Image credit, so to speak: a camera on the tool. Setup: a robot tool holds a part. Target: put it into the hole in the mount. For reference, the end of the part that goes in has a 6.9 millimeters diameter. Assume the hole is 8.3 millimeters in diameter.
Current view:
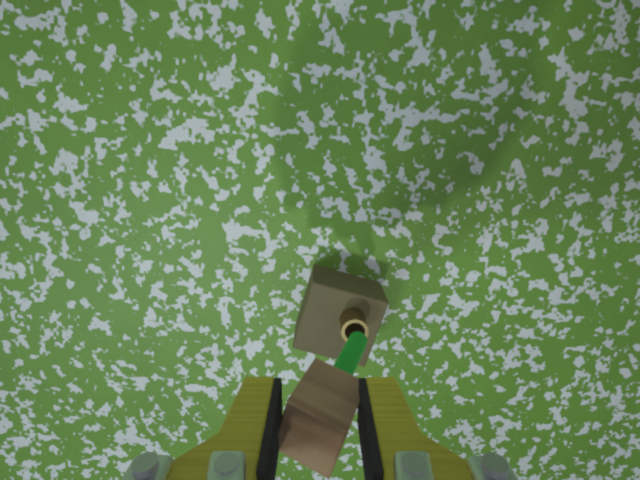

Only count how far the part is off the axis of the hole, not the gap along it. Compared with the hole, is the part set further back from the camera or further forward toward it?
Further forward
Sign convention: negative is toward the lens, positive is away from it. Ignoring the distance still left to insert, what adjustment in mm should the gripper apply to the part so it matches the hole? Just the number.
4.2
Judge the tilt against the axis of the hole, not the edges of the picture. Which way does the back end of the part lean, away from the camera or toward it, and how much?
Toward the camera, 5 degrees.
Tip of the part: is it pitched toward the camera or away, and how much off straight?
Away, 5°
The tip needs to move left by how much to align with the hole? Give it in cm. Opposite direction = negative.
+0.11
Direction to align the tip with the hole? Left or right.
Left
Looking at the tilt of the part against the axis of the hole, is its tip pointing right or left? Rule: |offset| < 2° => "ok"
Right
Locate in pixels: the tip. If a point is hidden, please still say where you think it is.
[359, 338]
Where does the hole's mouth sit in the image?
[354, 332]
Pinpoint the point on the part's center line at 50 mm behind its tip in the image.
[310, 436]
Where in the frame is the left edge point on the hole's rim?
[344, 333]
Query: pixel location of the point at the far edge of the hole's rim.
[356, 341]
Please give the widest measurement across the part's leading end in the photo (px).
13 px
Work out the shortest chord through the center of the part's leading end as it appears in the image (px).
11 px
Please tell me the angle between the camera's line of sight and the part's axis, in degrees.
31°
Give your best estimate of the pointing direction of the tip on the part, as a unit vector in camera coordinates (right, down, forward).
[0.33, -0.23, 0.91]
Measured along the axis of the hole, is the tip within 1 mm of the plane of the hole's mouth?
No
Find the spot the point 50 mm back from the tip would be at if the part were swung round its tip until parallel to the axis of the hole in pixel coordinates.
[380, 448]
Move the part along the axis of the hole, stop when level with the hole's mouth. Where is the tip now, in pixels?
[355, 322]
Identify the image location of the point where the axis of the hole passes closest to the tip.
[358, 349]
